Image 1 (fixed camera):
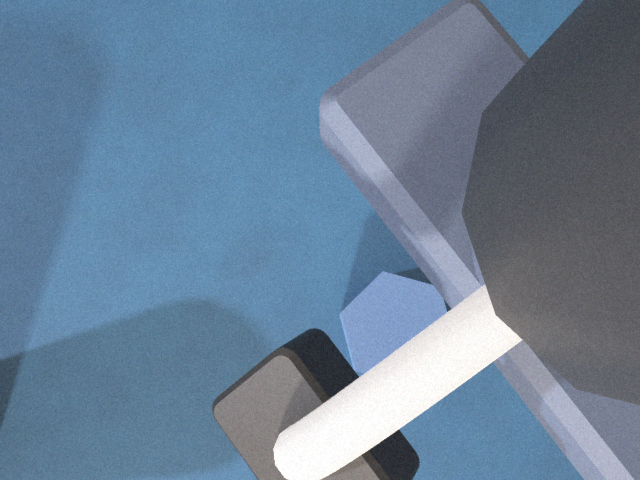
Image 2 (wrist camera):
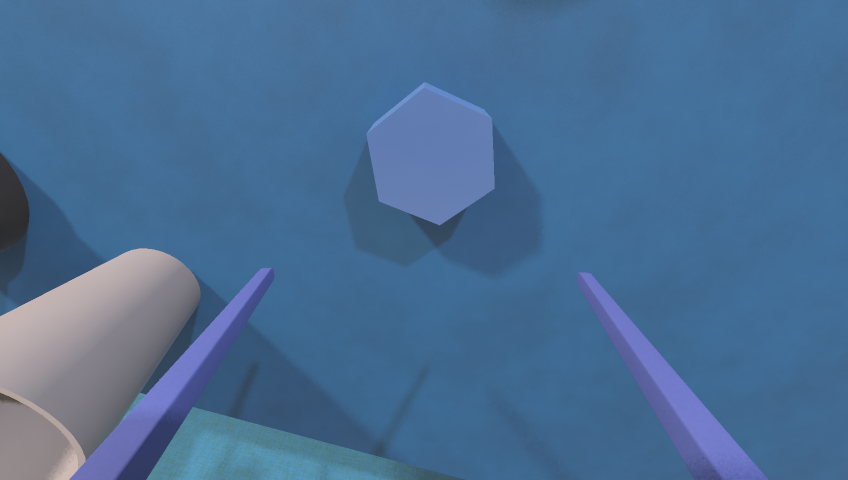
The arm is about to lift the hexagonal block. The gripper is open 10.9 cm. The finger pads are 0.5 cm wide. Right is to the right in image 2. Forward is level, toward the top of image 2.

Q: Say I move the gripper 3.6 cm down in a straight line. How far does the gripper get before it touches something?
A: All the way
